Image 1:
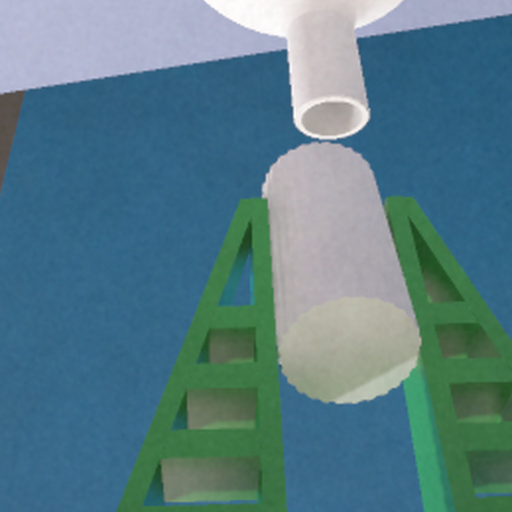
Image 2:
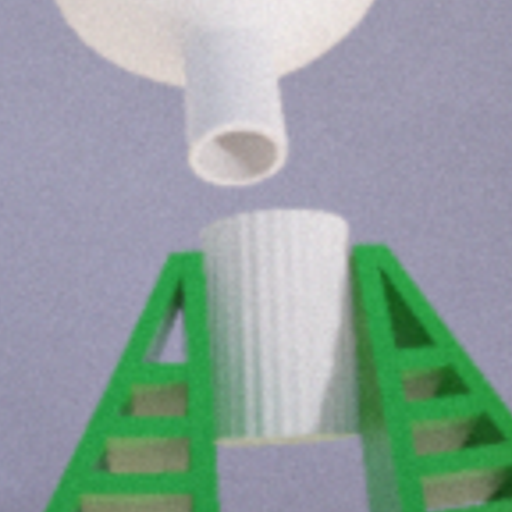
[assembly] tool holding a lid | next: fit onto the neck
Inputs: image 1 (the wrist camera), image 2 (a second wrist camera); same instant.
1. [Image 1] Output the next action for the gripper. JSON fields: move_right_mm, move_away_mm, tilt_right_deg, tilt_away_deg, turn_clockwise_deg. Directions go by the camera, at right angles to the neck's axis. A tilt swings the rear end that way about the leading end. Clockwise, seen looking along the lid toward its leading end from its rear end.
{"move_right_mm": 3.6, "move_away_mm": 0.7, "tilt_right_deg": -4, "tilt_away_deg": 19, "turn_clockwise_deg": 0}
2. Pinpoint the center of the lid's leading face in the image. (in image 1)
(318, 188)
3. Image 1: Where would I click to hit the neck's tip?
(331, 118)
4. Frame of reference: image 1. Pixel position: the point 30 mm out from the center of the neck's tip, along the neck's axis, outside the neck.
(357, 307)
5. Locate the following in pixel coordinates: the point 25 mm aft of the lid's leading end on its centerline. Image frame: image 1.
(346, 333)
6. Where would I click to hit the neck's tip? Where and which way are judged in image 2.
(238, 156)
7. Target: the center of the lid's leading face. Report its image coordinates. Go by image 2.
(274, 230)
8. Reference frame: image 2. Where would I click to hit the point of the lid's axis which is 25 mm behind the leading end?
(282, 420)
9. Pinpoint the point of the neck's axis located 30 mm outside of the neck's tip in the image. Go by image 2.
(256, 347)
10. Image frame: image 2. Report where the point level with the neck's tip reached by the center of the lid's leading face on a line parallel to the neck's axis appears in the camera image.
(265, 156)
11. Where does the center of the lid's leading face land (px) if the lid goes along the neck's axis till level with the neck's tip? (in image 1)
(311, 118)
